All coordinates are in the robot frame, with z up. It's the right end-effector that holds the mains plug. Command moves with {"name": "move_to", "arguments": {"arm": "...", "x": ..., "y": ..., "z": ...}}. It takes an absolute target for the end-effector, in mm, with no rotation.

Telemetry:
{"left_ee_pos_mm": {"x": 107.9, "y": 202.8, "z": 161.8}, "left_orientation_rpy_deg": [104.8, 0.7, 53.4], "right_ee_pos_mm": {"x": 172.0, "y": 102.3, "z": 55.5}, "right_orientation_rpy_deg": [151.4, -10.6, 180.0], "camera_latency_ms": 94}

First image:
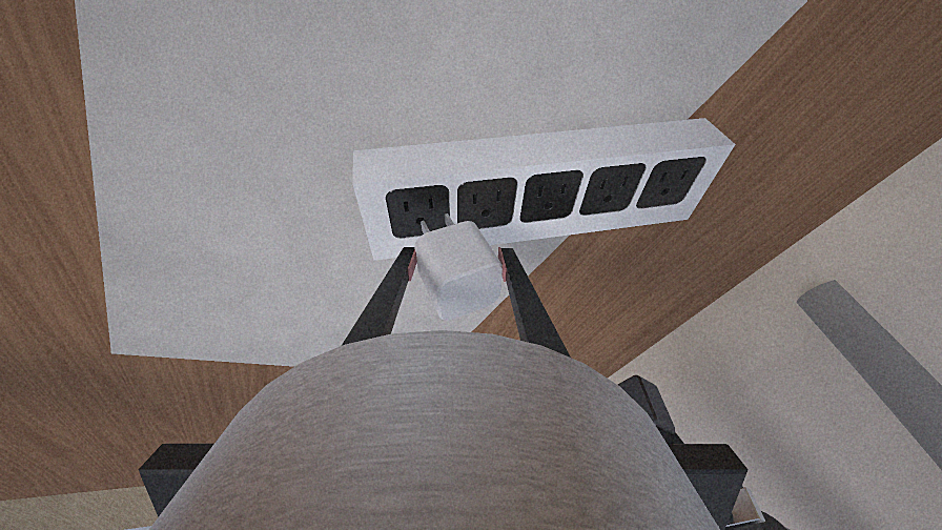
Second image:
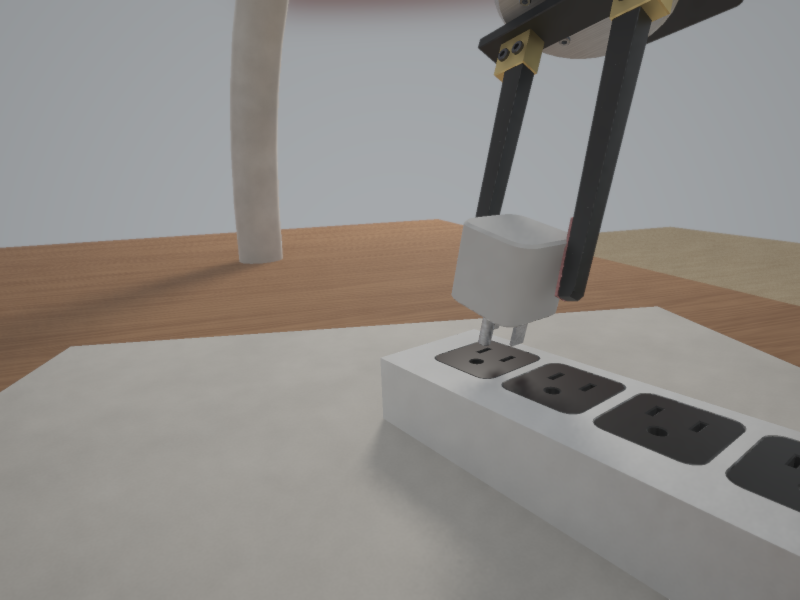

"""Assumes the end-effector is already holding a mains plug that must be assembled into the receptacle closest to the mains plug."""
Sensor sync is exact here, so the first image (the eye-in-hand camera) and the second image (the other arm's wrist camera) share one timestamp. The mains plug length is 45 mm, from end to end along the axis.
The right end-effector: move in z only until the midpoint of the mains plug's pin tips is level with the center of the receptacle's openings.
{"name": "move_to", "arguments": {"arm": "right", "x": 172.0, "y": 102.3, "z": 45.6}}

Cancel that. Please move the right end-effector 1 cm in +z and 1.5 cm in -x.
{"name": "move_to", "arguments": {"arm": "right", "x": 157.0, "y": 102.3, "z": 65.5}}
